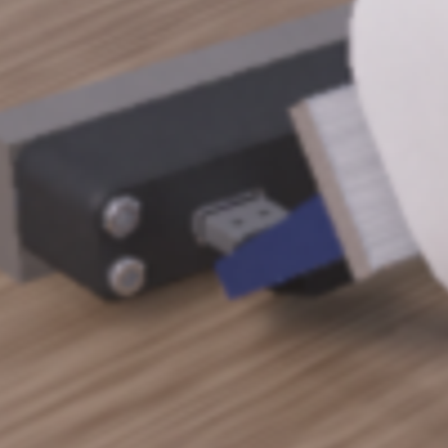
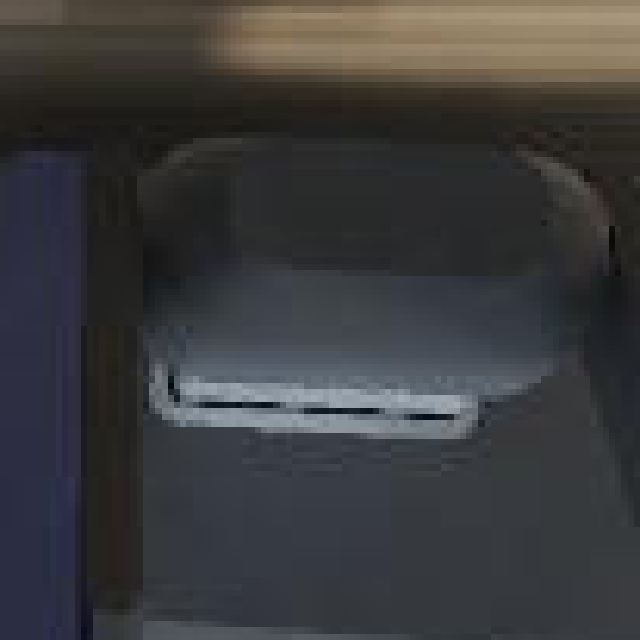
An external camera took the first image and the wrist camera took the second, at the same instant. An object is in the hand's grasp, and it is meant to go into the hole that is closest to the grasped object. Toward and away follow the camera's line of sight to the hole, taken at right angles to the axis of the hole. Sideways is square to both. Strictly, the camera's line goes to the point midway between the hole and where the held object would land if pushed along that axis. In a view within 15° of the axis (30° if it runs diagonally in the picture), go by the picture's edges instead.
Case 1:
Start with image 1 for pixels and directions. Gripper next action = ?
It's lined up and straight, so guide it straight in.
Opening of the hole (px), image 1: (230, 216)
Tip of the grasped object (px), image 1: (233, 218)
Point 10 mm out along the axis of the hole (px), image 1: (263, 236)
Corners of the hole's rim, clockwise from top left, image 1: (198, 214), (260, 192), (261, 218), (200, 240)
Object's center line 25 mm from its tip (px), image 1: (318, 269)
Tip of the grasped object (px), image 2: (319, 354)
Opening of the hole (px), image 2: (313, 356)
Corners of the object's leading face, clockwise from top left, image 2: (180, 294), (460, 310), (460, 415), (177, 398)
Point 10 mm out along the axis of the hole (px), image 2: (333, 313)
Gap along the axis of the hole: 1.1 mm
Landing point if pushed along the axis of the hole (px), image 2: (317, 358)
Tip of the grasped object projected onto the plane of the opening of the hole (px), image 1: (229, 216)
